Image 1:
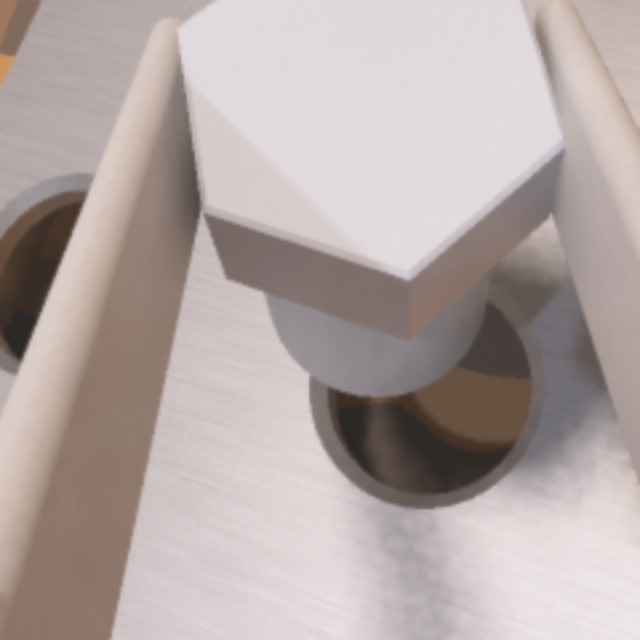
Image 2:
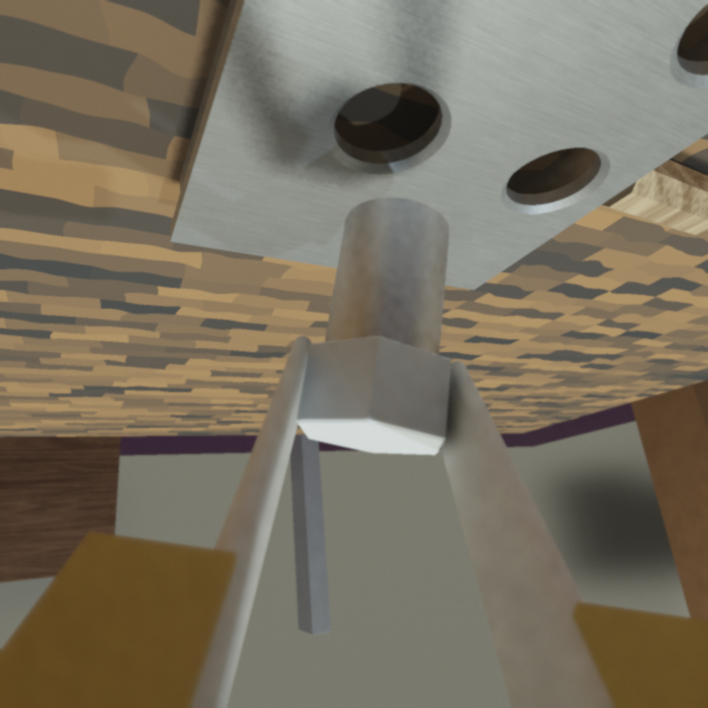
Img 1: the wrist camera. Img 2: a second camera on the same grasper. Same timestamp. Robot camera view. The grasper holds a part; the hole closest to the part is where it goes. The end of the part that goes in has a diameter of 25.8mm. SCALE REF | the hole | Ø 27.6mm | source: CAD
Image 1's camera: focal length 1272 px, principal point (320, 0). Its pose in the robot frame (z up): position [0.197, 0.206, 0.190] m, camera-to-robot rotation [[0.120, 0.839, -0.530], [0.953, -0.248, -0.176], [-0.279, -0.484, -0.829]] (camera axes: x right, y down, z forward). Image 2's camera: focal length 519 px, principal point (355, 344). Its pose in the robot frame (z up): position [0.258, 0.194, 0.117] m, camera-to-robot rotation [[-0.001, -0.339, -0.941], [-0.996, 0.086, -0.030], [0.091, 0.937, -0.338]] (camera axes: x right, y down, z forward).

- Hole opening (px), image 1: (424, 381)
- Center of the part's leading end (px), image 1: (376, 285)
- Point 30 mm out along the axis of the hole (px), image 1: (367, 317)
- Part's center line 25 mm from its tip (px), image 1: (372, 204)
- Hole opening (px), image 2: (388, 133)
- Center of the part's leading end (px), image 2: (396, 230)
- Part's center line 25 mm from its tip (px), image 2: (384, 323)
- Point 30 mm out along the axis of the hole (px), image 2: (403, 236)
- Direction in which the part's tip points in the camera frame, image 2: [0.14, -0.93, 0.35]
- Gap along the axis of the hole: 25 mm
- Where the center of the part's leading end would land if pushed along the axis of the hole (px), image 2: (385, 148)
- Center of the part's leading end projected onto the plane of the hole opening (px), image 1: (421, 341)
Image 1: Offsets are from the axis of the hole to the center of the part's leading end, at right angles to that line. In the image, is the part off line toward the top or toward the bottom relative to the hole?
Toward the top
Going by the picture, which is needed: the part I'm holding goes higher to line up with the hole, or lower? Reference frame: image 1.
lower
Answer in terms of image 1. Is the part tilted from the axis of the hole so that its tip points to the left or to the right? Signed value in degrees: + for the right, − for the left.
-13
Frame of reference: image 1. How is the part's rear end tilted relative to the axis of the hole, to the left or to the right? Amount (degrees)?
13 deg right
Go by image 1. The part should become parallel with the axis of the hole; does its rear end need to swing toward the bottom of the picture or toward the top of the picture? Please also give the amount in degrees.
1 deg down
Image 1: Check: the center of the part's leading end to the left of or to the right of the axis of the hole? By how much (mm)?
0 mm
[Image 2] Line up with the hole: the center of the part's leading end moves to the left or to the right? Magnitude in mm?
1 mm right
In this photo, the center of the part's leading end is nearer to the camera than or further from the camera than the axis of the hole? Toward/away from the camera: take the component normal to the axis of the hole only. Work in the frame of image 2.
Further
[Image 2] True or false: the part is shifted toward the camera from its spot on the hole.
False
